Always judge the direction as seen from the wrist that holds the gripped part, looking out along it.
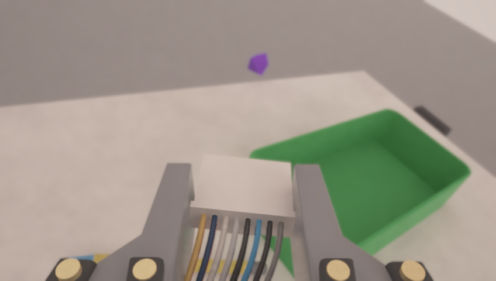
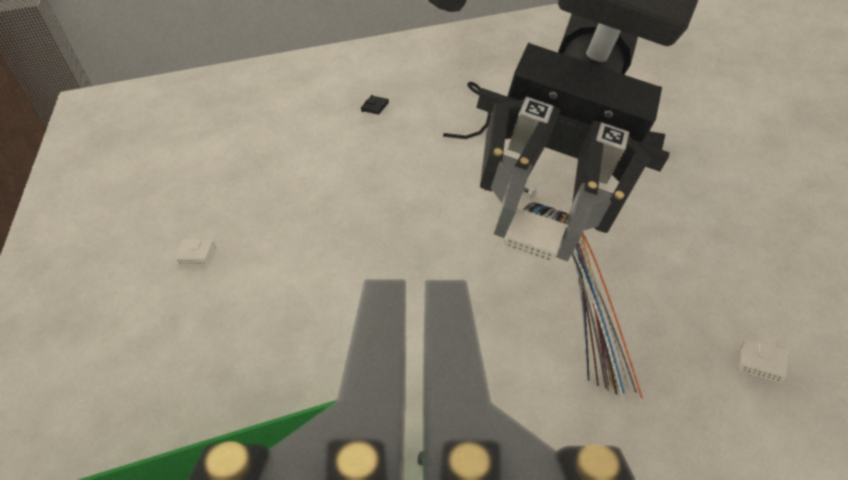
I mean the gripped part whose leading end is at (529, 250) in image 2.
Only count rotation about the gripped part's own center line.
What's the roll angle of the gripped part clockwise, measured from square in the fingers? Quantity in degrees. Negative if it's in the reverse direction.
5
